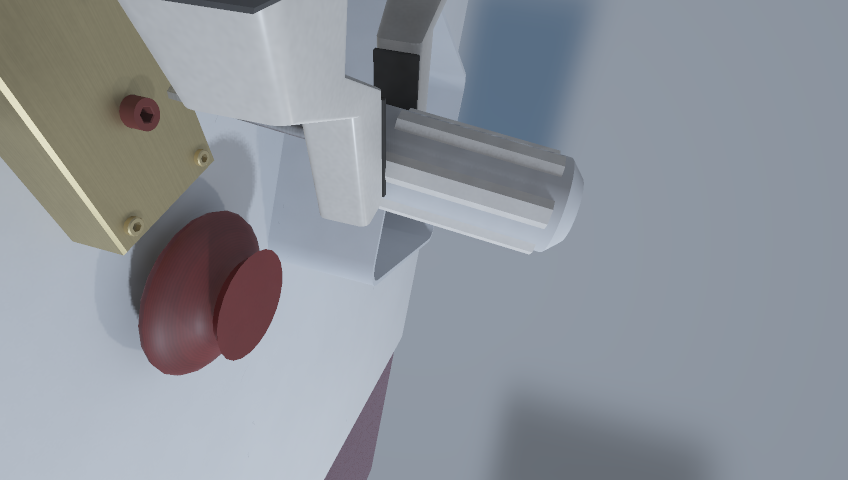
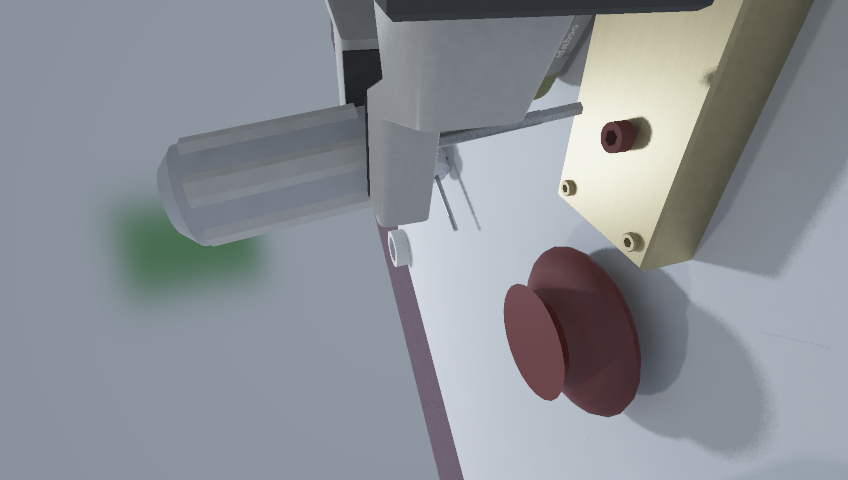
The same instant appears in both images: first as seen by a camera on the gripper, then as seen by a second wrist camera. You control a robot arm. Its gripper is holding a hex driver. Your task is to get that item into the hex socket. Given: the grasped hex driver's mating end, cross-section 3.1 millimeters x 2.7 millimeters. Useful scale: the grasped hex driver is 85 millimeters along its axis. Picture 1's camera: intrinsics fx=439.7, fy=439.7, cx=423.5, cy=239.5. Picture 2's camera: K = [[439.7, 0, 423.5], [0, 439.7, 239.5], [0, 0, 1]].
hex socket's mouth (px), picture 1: [147, 114]
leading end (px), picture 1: [171, 91]
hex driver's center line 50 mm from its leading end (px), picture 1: [398, 159]
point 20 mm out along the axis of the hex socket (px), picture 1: [226, 132]
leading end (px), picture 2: [579, 108]
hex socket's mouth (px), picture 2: [610, 137]
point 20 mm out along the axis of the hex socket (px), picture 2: [536, 148]
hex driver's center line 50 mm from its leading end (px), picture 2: [360, 157]
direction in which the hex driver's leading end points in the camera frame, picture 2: [0.95, -0.26, 0.19]
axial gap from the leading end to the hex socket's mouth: 10 mm
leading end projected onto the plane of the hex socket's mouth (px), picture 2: [618, 103]
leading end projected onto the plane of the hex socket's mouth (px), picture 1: [129, 83]
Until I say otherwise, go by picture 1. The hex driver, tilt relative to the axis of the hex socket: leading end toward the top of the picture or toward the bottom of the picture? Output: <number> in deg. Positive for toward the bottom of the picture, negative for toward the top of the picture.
-4
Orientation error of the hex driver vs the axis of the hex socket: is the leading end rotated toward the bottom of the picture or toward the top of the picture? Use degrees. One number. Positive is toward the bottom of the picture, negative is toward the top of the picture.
-4
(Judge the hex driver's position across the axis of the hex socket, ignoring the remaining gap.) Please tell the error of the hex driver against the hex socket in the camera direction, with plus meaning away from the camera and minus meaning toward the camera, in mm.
-6 mm
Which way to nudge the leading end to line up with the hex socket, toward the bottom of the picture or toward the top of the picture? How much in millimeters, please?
down, 6 mm
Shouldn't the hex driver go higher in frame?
No
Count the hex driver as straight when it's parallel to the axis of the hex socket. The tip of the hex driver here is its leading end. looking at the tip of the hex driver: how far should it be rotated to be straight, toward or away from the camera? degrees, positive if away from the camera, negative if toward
+4°
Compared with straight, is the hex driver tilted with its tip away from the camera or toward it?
It's tilted with its tip toward the camera.
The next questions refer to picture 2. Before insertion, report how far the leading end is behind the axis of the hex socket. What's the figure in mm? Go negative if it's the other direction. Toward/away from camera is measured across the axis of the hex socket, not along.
-3
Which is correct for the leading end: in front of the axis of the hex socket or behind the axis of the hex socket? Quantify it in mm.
in front, 3 mm
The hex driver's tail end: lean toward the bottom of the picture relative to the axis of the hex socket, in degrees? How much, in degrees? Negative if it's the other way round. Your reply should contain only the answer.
5
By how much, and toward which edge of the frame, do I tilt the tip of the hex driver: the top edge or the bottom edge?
5° toward the bottom edge
